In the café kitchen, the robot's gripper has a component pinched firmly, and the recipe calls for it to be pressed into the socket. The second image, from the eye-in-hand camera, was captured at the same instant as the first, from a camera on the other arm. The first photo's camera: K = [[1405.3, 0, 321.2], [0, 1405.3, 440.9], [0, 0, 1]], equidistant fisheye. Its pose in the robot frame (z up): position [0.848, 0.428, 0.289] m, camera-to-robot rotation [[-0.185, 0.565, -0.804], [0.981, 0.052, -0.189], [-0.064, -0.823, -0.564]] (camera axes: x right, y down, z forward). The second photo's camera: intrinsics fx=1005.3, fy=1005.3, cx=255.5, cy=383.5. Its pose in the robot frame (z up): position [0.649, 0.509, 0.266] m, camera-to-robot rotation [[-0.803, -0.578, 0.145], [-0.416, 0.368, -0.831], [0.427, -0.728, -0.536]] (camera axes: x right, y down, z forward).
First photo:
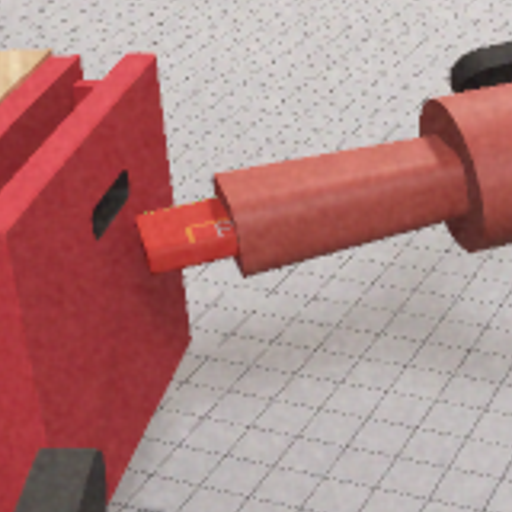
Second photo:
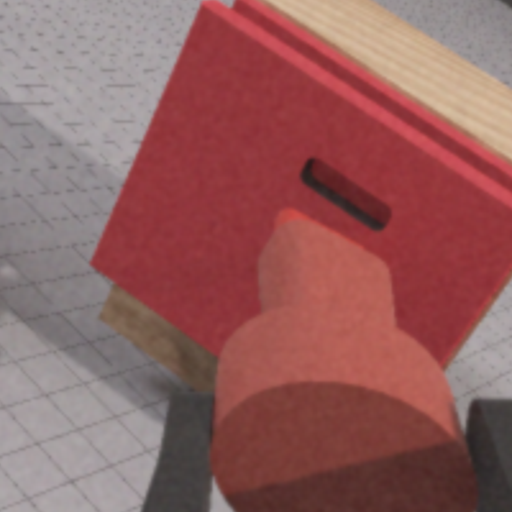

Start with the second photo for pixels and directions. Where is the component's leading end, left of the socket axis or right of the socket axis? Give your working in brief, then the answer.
Tip at (320, 238), socket at (345, 194)
Gap along the axis ≈ 3.6 mm
Pushed straight in, it lands at (328, 232)
Its miss has a component of 15.5 px left
Scale that way ≈ 5.96 px/mm
Offset = 15.5 / 5.96 = 2.6 mm
Answer: left
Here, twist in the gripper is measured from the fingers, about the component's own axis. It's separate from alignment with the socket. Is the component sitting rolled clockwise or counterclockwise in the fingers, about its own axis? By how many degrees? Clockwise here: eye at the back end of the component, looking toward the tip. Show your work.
Across its tip, its midline runs from (279, 216) to (360, 259)
Square in the fingers, that would run from (272, 237) to (368, 239)
So it's rolled about 28° clockwise
Answer: clockwise, 28°
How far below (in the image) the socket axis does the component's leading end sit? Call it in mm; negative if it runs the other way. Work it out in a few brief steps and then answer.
Tip at (320, 238), socket at (345, 194)
Gap along the axis ≈ 3.6 mm
Pushed straight in, it lands at (328, 232)
Its miss has a component of 40.1 px down in the image
Scale that way ≈ 6.19 px/mm
Offset = 40.1 / 6.19 = 6.5 mm
Answer: 6.5
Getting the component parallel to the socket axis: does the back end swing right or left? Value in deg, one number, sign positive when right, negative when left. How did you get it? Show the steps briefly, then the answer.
Tip at (320, 238)
50 mm back along its center line: (338, 413)
If it were straight, that would be at (164, 344)
The difference has a component of 159.5 px right
At about 7.97 px/mm, that's 159.5 / 7.97 = 20.0 mm
Its back end leans asin(20.0 / 50) = 24° that way, so its tip points left
Answer: -24
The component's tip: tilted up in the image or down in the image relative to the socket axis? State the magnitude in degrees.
up, 8°
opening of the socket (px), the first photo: (111, 203)
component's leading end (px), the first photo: (142, 245)
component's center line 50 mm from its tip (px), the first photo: (472, 170)
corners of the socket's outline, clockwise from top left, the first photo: (126, 164), (130, 195), (95, 245), (90, 213)
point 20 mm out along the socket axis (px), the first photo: (248, 205)
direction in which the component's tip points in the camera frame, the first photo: [-0.96, 0.24, -0.13]
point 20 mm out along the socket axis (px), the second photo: (296, 224)
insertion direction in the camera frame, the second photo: [0.42, -0.37, 0.83]
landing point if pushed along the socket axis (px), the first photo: (119, 245)
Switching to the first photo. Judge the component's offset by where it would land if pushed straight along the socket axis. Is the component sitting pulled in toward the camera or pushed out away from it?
Pushed out away from the camera, 3.7 mm.
